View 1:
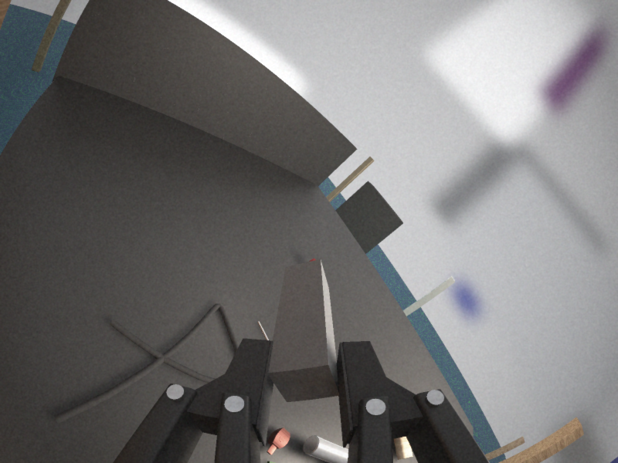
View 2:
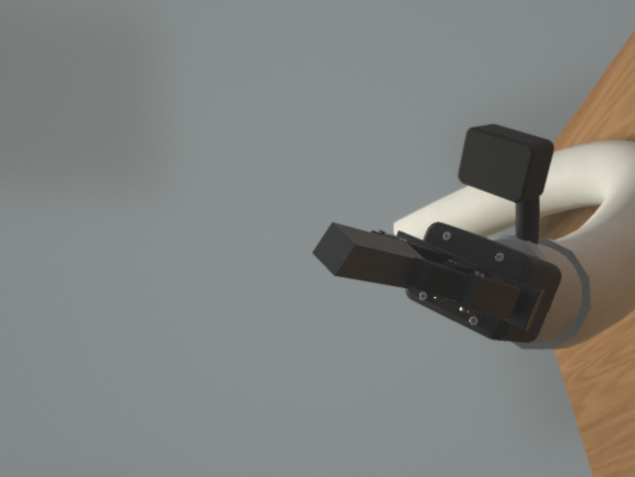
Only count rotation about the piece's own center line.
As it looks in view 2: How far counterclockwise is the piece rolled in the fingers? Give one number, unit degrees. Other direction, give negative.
-16
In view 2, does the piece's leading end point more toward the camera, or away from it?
Toward
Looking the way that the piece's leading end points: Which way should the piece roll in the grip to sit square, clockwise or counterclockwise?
Clockwise
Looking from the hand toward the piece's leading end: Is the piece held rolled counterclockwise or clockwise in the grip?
Counterclockwise
